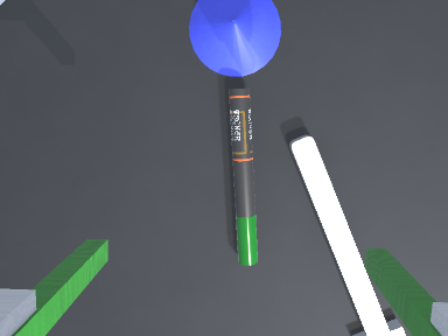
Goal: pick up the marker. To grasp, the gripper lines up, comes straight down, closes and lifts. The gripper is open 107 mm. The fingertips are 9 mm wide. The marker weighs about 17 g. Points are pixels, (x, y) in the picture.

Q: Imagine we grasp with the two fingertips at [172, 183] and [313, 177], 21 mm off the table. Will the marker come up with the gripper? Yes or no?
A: No
